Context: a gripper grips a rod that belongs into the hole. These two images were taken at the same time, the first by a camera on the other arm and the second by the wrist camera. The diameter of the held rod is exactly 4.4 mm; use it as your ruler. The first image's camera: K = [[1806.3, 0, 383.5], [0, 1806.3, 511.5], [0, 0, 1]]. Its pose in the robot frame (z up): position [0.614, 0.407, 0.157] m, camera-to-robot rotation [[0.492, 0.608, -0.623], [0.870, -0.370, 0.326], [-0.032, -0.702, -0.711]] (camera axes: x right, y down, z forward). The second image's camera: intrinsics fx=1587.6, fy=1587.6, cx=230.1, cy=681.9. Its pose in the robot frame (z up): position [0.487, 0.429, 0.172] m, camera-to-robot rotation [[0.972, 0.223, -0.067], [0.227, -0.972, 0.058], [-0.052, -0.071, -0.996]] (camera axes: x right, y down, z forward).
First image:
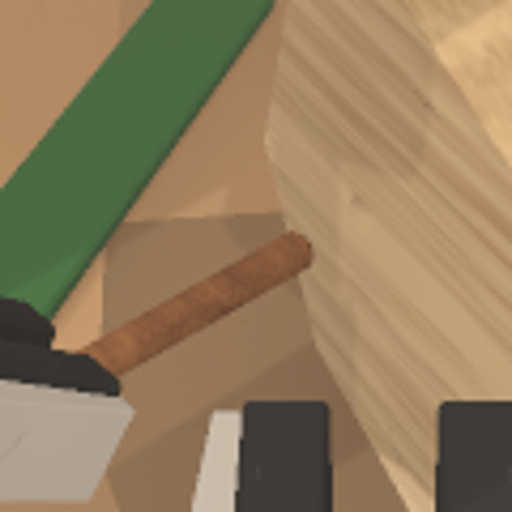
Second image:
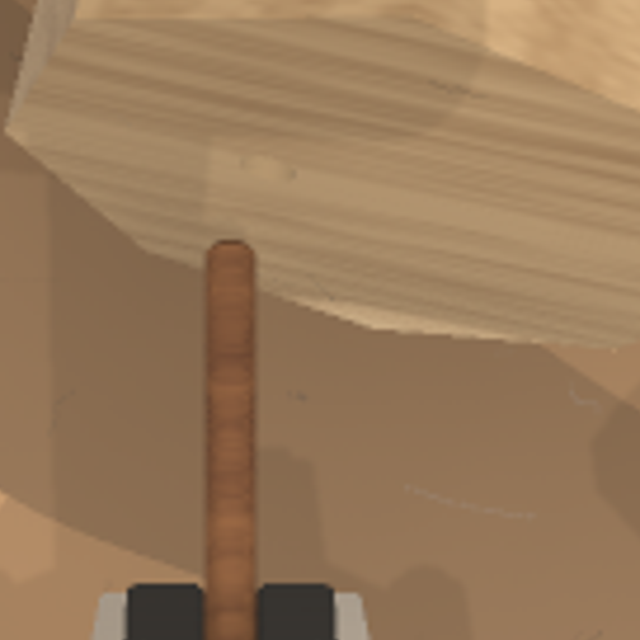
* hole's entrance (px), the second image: [267, 168]
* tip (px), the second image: [230, 245]
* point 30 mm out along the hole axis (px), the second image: [187, 507]
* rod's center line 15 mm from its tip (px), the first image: [196, 308]
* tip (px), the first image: [304, 246]
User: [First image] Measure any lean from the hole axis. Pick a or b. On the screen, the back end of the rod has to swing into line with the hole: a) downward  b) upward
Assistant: b
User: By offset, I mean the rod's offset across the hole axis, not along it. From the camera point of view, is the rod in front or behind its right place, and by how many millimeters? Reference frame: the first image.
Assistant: Behind, 3.3 mm
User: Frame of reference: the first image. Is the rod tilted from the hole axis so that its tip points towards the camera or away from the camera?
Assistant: away
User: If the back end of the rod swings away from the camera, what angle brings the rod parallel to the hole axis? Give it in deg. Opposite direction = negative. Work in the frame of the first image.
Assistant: 10
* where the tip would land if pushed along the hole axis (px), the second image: [246, 177]
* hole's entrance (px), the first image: [361, 215]
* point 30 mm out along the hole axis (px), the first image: [107, 307]
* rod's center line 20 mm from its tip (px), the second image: [230, 472]
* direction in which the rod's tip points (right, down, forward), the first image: [0.73, -0.50, 0.46]
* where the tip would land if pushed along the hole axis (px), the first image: [354, 228]
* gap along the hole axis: 6.3 mm
